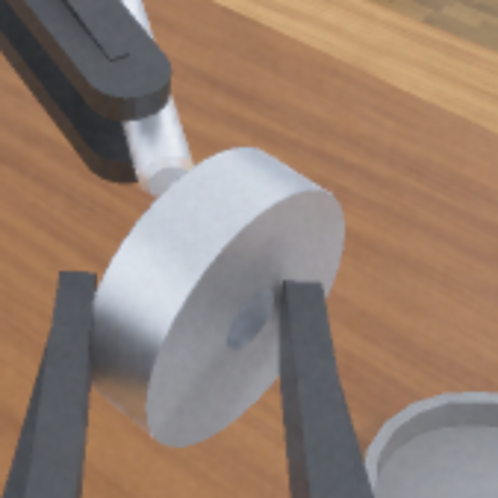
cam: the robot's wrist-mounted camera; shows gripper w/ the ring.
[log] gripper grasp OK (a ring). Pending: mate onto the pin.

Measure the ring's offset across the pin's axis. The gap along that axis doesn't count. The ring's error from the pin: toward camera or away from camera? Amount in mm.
Toward camera, 3.0 mm.
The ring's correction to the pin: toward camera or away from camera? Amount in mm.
Away from camera, 3.0 mm.
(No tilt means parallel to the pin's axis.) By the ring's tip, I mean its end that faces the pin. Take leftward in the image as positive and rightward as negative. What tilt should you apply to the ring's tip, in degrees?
-33.8°
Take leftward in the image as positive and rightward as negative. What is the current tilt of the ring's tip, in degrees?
33.8°
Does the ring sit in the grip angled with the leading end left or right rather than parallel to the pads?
left
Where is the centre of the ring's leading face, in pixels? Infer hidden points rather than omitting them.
(185, 273)
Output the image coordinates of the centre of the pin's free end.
(168, 182)
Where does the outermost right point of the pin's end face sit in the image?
(189, 176)
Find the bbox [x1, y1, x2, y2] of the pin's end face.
[148, 166, 189, 197]
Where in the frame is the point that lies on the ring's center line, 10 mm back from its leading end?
(247, 317)
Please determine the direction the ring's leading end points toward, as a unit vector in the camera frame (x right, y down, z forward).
[-0.72, -0.44, 0.54]
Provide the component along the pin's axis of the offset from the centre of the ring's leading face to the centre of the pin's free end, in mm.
18.4 mm
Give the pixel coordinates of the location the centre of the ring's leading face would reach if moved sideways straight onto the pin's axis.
(199, 286)
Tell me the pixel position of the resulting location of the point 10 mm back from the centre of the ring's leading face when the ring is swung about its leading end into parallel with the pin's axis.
(204, 337)
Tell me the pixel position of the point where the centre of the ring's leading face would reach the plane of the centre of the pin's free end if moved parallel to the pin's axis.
(156, 169)
